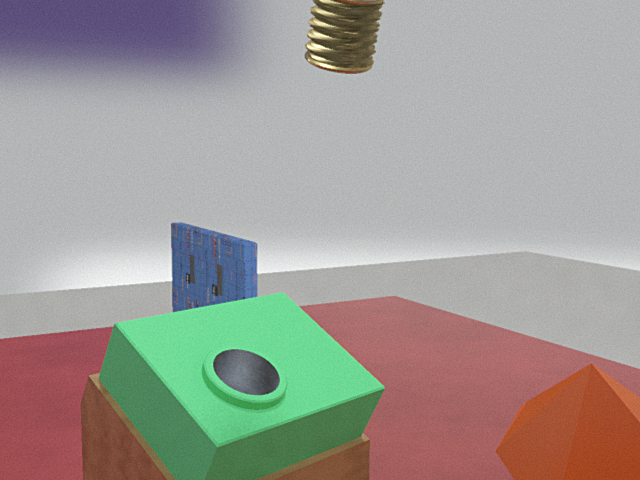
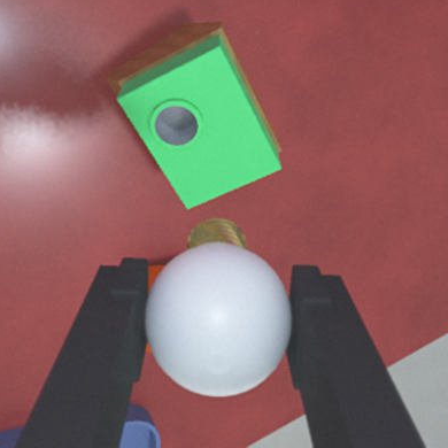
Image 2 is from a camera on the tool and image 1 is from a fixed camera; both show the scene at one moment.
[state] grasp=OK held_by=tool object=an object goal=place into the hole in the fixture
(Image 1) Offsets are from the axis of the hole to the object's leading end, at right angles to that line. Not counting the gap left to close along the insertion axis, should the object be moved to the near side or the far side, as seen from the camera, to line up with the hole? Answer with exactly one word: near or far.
near

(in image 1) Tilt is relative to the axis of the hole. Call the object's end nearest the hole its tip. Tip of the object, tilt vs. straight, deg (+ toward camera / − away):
-5°

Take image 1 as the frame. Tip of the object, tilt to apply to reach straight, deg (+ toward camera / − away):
5°

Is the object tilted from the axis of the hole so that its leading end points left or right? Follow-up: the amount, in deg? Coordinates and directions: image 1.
11° right
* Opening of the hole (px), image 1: (246, 371)
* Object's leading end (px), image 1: (338, 62)
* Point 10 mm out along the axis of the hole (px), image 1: (258, 341)
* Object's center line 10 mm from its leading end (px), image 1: (344, 20)
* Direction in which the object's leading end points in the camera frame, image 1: [-0.14, 0.85, 0.50]
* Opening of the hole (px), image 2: (176, 126)
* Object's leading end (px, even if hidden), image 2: (217, 244)
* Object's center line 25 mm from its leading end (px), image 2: (217, 289)
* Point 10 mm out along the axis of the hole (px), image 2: (174, 136)
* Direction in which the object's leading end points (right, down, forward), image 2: [0.02, -0.30, 0.95]
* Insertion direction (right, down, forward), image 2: [0.02, -0.50, 0.86]
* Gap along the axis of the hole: 0.081 m
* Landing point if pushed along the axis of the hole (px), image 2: (215, 126)
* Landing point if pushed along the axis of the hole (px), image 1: (236, 332)

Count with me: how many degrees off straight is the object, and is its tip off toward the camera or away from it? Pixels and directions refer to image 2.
12 degrees, away from the camera.

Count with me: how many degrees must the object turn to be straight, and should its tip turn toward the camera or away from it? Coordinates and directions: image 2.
12 degrees, toward the camera.

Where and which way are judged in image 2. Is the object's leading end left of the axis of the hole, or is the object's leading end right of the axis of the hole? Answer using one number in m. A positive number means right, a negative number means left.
0.017

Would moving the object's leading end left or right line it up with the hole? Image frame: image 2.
Left
